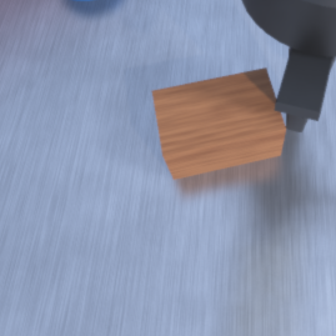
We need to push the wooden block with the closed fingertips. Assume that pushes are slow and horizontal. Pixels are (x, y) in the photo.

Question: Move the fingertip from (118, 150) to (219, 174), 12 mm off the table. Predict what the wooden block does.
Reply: It slides, and turns counterclockwise by about 35° (seen from above).
